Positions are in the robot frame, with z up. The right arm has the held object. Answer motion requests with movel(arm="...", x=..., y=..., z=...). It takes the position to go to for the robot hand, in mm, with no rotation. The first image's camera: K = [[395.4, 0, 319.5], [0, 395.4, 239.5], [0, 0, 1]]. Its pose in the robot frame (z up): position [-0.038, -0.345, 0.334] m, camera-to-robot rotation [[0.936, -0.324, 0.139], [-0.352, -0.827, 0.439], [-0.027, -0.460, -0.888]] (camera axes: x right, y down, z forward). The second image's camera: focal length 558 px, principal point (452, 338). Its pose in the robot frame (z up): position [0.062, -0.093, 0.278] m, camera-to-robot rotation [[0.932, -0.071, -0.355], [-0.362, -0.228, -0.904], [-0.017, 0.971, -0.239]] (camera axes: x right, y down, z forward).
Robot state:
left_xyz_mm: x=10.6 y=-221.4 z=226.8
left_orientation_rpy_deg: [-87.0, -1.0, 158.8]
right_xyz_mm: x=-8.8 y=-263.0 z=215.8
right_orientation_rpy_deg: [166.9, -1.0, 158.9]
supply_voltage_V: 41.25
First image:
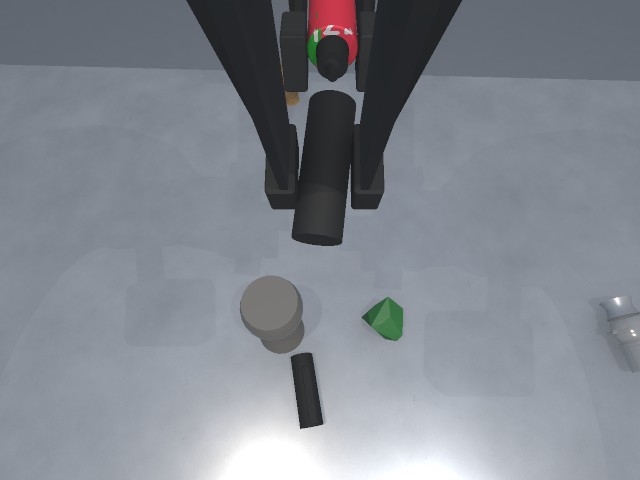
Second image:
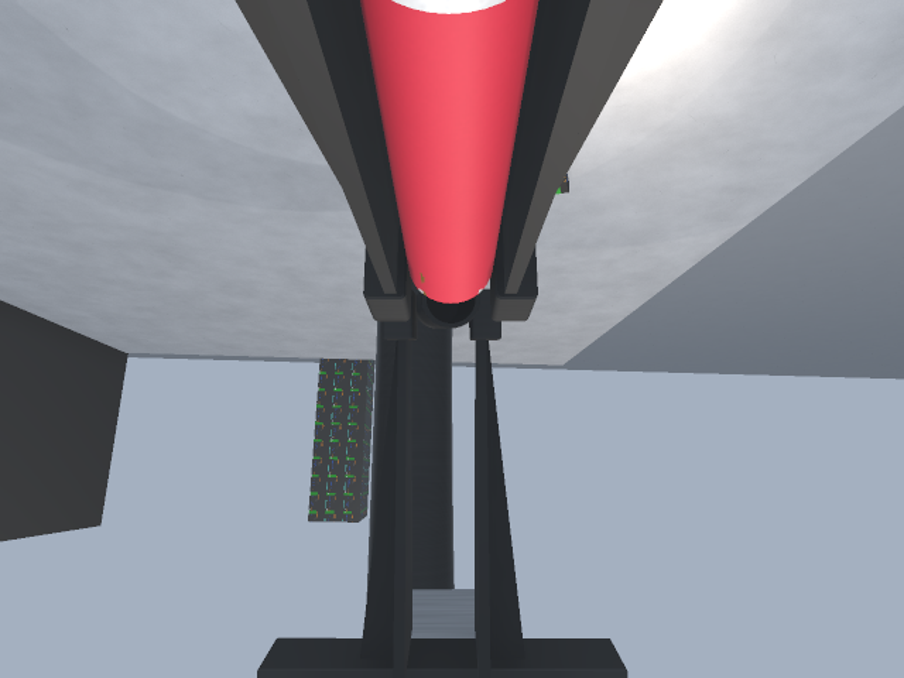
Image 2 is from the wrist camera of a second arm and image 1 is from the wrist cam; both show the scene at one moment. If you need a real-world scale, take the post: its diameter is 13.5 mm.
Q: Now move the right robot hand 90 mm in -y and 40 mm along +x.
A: movel(arm="right", x=31.2, y=-353.0, z=215.8)
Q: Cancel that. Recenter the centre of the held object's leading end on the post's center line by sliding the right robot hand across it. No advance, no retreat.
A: movel(arm="right", x=-8.7, y=-262.9, z=217.9)
